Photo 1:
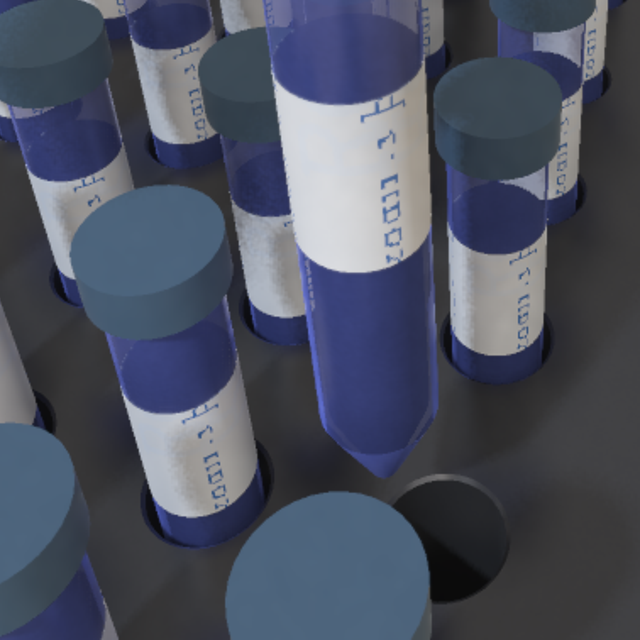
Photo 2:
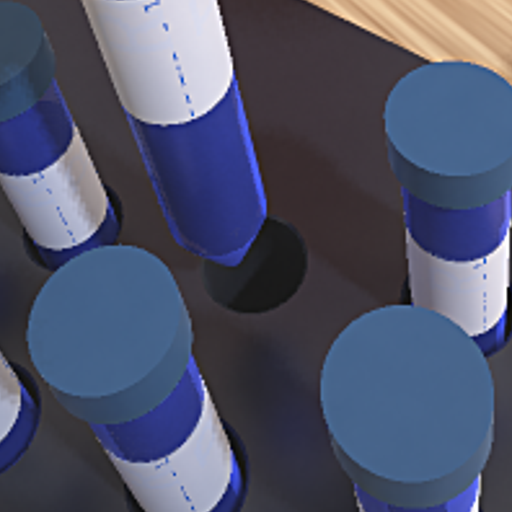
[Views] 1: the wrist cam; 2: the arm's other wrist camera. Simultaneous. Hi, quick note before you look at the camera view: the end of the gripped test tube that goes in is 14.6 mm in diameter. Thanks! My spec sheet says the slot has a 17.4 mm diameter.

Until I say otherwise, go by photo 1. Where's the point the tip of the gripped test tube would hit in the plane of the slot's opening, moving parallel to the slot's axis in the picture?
(390, 530)
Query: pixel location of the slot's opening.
(442, 535)
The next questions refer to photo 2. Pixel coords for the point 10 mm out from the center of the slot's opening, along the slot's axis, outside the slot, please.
(244, 230)
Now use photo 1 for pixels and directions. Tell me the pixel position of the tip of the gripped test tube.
(384, 465)
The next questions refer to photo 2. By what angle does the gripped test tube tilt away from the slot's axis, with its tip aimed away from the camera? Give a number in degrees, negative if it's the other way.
0
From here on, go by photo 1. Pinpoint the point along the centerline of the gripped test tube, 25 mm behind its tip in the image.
(373, 337)
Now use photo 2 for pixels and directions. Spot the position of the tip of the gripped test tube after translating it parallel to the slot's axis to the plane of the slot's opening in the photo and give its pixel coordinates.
(245, 302)
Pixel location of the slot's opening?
(253, 261)
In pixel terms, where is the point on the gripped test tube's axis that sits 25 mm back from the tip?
(202, 163)
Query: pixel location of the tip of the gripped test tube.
(231, 255)
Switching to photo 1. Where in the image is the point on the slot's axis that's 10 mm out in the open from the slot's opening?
(440, 493)
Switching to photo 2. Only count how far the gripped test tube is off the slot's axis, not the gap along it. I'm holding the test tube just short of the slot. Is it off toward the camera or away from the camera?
It's off toward the camera.
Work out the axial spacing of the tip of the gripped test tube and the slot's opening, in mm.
15.0
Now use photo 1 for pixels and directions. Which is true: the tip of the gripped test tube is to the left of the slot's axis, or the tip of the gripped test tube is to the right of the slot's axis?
Left
